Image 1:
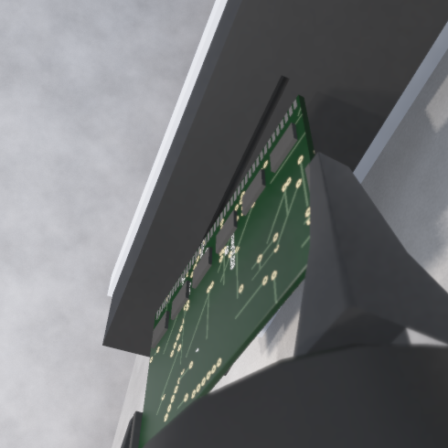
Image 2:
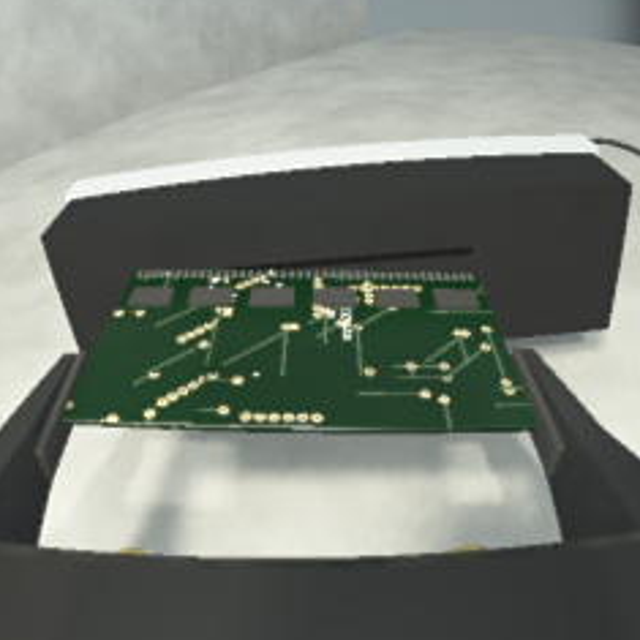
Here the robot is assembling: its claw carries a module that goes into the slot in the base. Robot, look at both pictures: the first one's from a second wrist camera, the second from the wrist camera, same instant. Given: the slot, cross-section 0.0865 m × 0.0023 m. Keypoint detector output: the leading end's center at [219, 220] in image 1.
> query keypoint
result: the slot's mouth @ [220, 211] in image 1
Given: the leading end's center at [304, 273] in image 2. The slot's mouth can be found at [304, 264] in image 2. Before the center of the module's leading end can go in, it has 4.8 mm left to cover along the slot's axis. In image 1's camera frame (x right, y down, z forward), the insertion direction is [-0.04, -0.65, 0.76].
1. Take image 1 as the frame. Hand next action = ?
Roll the module 6 degrees counterclockwise, as seen from its back end. Then slide it straight in.
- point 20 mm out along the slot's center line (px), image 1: [219, 255]
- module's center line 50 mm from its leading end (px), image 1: [215, 361]
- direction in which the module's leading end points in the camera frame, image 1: [-0.03, -0.67, 0.74]
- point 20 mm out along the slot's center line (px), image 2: [304, 306]
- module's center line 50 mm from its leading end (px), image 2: [298, 409]
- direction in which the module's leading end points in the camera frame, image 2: [0.04, -0.57, 0.82]
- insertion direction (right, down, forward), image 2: [0.01, -0.56, 0.83]
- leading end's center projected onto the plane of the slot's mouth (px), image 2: [304, 263]
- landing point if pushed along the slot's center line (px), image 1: [219, 210]
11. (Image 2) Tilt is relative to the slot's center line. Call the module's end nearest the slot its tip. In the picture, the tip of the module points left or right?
right
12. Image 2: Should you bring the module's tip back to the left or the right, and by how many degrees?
The left, 2°
